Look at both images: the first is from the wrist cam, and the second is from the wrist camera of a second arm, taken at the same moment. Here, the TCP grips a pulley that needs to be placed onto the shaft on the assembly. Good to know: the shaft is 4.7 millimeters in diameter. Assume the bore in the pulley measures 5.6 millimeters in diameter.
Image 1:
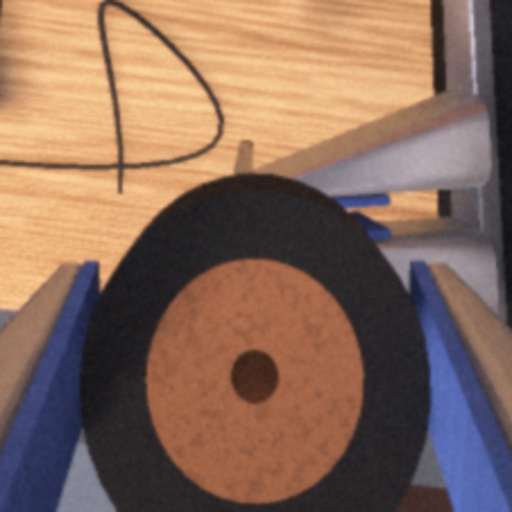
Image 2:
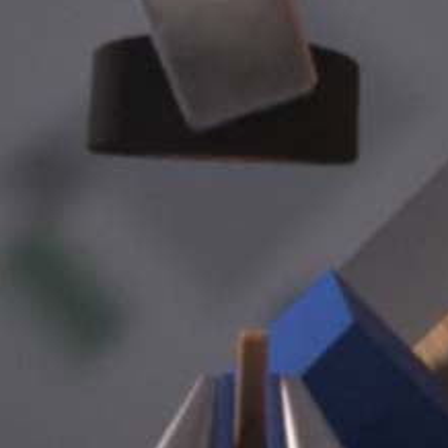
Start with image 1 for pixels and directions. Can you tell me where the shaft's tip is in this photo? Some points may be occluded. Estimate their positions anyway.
(237, 229)
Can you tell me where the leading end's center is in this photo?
(254, 323)
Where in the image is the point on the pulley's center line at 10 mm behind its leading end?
(254, 358)
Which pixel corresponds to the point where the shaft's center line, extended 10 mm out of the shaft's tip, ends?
(235, 245)
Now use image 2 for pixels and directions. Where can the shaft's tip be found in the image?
(254, 332)
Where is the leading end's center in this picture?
(223, 159)
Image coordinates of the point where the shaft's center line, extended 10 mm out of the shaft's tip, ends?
(256, 266)
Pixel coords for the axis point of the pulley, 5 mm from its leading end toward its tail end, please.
(225, 127)
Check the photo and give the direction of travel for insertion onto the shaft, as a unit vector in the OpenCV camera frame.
[-0.04, 0.99, -0.11]
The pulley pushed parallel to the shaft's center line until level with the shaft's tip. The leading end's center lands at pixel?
(216, 337)
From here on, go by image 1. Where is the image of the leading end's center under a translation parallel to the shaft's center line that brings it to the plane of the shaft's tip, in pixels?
(254, 262)
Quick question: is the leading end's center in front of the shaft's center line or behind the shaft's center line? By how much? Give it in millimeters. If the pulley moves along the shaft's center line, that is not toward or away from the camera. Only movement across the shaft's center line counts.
behind, 5.6 mm
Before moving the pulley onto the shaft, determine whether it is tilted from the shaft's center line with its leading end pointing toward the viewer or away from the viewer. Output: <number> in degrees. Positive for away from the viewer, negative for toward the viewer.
0.1
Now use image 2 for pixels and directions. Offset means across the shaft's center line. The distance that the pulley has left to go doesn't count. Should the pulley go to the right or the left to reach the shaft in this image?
The right
